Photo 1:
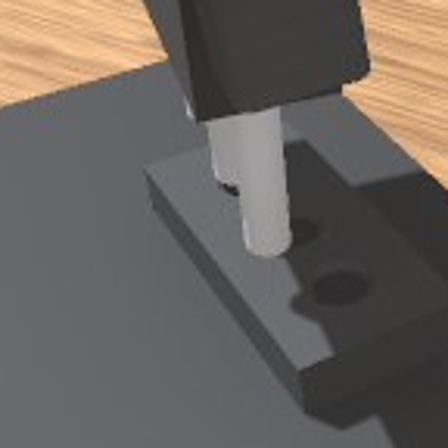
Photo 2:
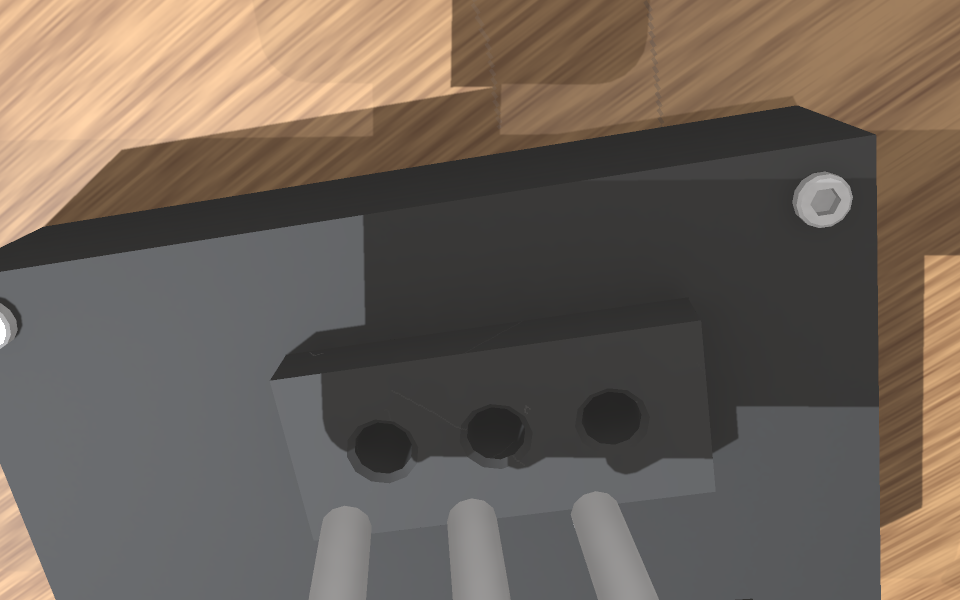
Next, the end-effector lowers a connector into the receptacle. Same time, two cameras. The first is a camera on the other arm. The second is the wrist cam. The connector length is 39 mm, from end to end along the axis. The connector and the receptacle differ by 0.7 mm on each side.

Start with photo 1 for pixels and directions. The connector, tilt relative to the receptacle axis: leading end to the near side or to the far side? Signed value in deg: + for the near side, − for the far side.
-6
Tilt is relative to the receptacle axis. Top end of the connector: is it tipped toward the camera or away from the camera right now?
toward
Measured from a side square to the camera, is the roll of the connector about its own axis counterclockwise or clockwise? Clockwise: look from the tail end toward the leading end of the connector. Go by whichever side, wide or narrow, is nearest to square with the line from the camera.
Counterclockwise
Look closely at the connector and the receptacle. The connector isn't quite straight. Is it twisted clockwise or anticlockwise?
clockwise
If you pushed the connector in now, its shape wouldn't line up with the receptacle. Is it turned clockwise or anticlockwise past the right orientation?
It's turned clockwise past it.
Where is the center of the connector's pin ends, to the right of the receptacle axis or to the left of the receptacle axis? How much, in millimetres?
Left, 5 mm
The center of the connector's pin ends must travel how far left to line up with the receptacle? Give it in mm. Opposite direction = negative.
-5
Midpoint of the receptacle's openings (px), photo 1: (291, 227)
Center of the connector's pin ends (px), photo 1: (236, 171)
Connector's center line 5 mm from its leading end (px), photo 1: (231, 136)
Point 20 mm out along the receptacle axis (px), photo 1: (268, 75)
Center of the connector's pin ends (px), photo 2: (472, 520)
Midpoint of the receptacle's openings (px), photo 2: (495, 437)
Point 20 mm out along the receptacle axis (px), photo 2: (491, 558)
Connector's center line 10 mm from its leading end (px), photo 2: (480, 586)
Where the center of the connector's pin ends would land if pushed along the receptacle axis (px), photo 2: (475, 476)
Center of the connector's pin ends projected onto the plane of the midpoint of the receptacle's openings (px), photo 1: (246, 227)
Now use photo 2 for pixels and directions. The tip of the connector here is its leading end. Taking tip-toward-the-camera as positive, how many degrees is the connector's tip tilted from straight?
-2 degrees
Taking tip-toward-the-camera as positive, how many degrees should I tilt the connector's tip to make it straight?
2 degrees
